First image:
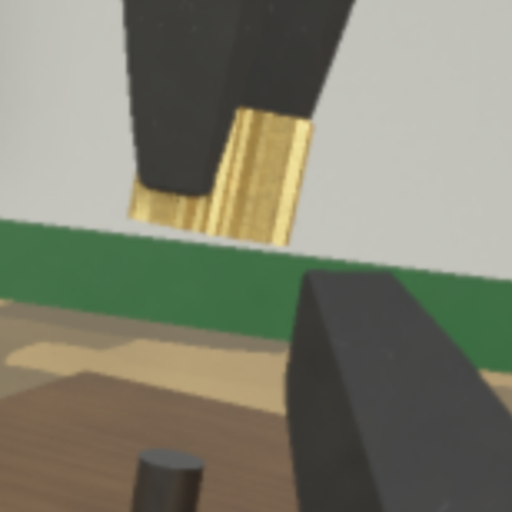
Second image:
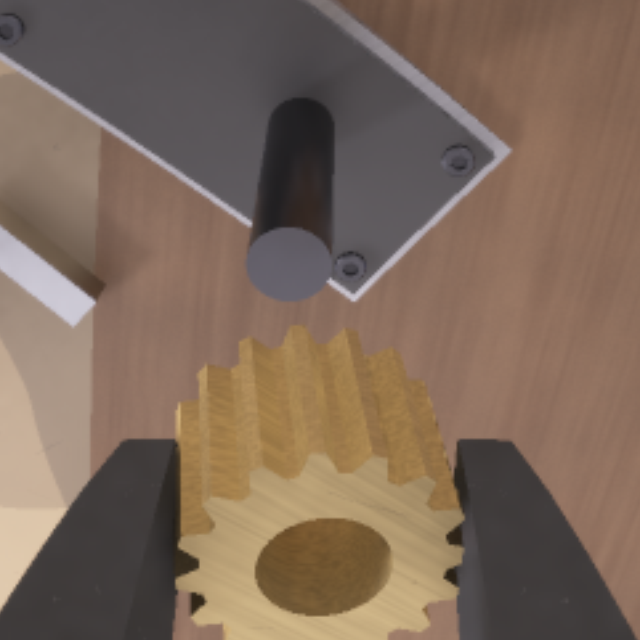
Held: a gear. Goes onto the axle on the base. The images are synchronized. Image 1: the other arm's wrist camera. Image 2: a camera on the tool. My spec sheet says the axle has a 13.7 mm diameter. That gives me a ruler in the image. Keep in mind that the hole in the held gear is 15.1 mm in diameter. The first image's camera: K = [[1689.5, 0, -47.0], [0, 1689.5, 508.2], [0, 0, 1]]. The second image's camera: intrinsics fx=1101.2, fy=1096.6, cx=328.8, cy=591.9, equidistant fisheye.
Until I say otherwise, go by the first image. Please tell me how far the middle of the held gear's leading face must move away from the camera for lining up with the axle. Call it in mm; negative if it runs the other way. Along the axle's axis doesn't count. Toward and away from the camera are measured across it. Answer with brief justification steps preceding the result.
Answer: The first image: leading end at (207, 231), axle at (171, 458)
The second image: leading end at (304, 434), axle at (288, 265)
Let g be the gap along the axis, d the offset away from the first image's camera, and s the offset to the right in the first image
s ≈ 0.3 mm
In the first image it looks 45.5 mm out along the axis: 0.96 g + 0.27 d = 45.5
In the second image it looks 3.7 mm across the axis (right is positive): 0.88 d + 0.47 s = 3.7
Solving: g = 46.3 mm, d = 4.0 mm
Answer: -4.0
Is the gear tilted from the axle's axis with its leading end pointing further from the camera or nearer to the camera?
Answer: Nearer
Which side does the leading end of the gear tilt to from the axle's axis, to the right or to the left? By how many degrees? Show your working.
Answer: Leading end at (207, 231)
10 mm back along its center line: (217, 180)
If it were straight, that would be at (215, 180)
The difference has a component of 2.6 px to the right
At about 5.13 px/mm, that's 2.6 / 5.13 = 0.5 mm
Its rear end leans asin(0.5 / 10) = 3° that way, so its leading end points to the left
Answer: Left, 3°
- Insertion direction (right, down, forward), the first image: [-0.10, 0.94, 0.31]
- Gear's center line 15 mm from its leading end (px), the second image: (316, 514)
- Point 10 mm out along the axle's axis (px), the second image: (286, 296)
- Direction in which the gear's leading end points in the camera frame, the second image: [-0.11, -0.72, 0.69]
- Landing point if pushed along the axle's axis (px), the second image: (313, 258)
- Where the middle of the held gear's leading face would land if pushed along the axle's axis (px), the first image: (173, 453)
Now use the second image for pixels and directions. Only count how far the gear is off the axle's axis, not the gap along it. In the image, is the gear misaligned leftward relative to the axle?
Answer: No
